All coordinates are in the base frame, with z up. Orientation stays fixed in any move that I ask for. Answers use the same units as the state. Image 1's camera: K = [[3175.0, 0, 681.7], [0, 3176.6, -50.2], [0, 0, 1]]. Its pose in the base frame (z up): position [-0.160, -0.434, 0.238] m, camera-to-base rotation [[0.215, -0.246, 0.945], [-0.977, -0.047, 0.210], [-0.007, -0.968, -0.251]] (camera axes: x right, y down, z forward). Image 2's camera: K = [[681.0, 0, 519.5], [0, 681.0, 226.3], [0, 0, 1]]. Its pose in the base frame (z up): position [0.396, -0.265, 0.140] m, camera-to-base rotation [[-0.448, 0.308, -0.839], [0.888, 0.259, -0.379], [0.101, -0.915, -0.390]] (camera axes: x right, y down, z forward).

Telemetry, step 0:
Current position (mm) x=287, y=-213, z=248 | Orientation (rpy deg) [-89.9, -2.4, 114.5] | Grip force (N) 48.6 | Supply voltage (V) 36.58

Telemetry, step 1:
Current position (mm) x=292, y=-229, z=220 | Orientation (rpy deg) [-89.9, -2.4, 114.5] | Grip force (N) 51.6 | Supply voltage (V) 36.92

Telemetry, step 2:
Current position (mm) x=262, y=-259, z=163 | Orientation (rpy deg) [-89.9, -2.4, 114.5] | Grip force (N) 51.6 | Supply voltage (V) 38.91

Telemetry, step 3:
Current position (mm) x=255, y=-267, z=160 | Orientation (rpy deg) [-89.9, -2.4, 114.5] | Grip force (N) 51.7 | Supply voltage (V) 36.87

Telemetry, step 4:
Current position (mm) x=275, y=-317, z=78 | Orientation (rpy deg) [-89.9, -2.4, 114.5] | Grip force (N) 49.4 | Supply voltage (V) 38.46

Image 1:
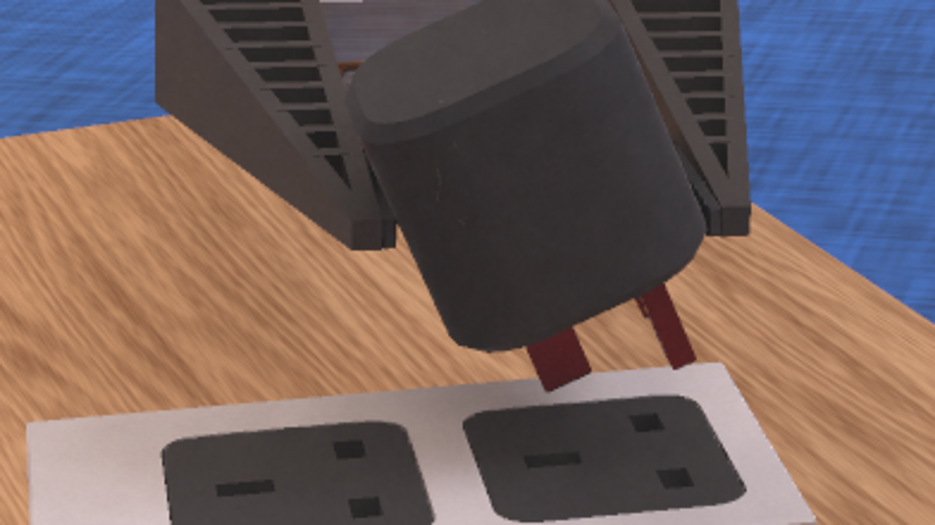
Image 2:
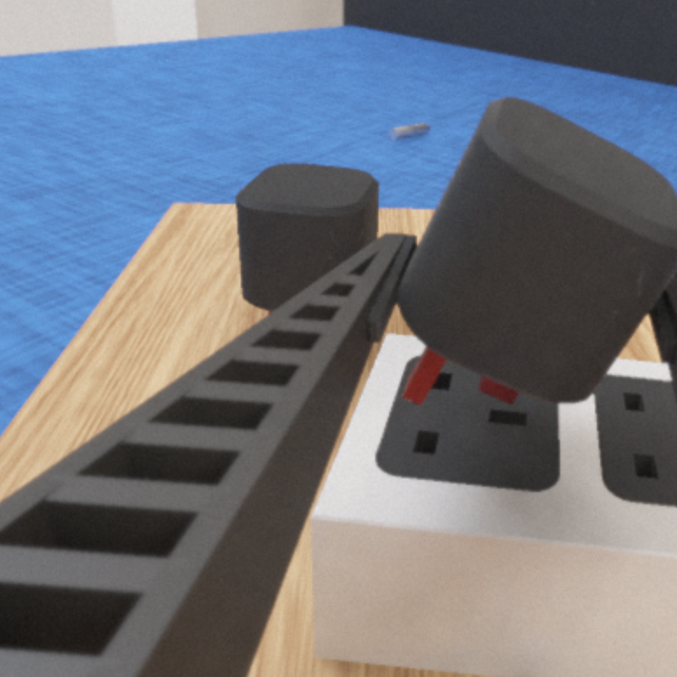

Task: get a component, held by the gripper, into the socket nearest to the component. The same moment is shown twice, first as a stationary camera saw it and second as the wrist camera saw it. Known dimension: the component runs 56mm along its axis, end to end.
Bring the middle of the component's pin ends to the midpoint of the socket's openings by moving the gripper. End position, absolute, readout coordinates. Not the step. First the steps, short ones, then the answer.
Now at x=275, y=-317, z=78
Move by x=-6, y=0, z=-13
x: 275 - 6 = 269
y: -317 + 0 = -317
z: 78 - 13 = 65
Final answer: x=269, y=-317, z=65
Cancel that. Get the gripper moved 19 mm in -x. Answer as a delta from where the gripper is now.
x=-19, y=0, z=0
